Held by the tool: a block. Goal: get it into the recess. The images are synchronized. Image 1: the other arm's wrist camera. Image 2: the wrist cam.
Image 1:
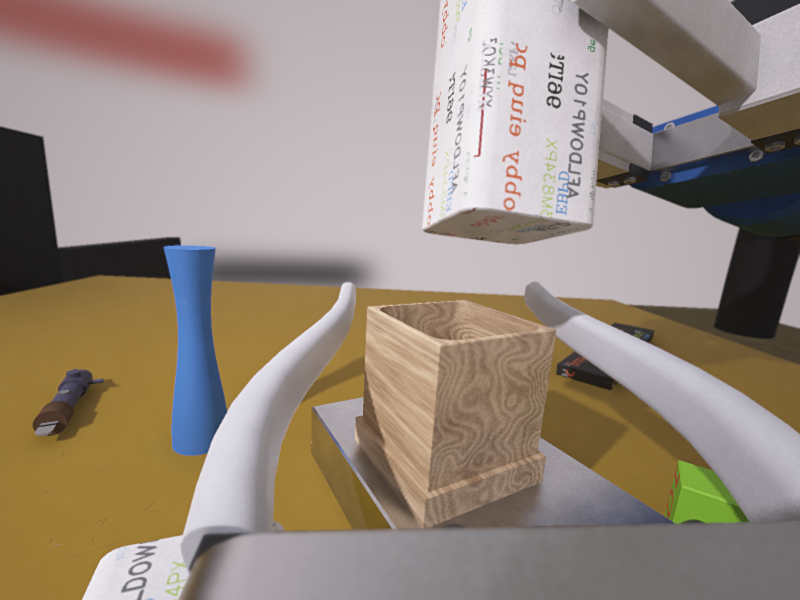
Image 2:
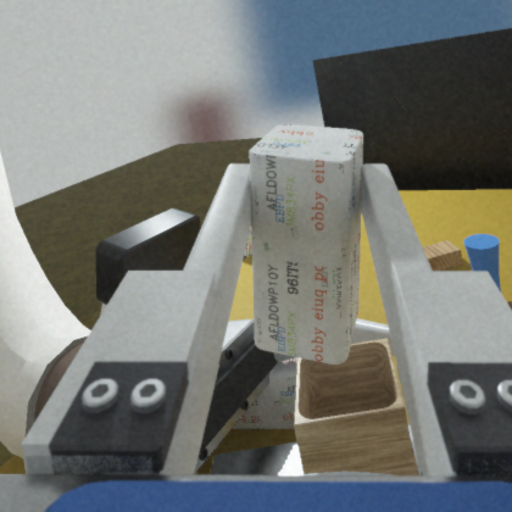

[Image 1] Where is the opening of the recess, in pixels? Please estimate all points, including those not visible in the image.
[455, 317]
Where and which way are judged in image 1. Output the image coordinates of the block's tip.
[499, 230]
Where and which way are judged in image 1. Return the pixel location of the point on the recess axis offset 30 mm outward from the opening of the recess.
[464, 225]
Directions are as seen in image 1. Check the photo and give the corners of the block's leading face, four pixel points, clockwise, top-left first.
[419, 232], [470, 207], [600, 227], [518, 245]
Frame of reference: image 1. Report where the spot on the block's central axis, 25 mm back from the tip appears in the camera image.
[505, 146]
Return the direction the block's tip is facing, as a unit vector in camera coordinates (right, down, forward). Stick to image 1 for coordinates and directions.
[-0.08, 1.00, 0.00]
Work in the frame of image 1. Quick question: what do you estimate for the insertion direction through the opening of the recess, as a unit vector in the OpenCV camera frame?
[-0.05, 0.97, 0.22]
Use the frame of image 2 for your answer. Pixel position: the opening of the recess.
[345, 377]
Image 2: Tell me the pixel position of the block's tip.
[309, 324]
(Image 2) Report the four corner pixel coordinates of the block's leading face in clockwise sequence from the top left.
[280, 290], [359, 303], [344, 366], [251, 347]
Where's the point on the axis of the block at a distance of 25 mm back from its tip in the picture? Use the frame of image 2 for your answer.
[309, 271]
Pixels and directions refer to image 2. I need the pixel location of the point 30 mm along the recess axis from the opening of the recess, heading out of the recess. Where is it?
[333, 312]
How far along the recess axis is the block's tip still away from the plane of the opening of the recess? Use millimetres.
29.3 mm
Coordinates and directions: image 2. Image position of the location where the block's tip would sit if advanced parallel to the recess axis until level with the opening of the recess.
[321, 388]
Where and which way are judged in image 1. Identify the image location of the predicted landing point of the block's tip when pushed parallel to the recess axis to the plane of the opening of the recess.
[488, 324]
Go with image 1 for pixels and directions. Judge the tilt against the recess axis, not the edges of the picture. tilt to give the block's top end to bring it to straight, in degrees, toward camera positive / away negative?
+12.5°
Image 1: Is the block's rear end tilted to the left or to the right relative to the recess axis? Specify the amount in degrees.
Left, 1.4°
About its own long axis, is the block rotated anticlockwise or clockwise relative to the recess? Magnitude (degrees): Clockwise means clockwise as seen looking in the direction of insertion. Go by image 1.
Clockwise, 14.5°
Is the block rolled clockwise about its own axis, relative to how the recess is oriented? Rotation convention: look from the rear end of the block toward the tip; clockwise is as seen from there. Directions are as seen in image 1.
Yes
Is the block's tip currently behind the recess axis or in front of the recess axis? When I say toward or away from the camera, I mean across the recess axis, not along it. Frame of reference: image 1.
In front
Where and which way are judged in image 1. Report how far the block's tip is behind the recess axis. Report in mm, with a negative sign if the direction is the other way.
-5.2
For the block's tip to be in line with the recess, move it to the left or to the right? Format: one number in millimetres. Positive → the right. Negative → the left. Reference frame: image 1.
-10.5
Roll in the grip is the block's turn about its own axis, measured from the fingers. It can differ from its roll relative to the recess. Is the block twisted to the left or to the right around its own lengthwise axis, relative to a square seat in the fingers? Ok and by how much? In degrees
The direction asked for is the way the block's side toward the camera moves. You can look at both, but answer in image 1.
Left, 14.5°
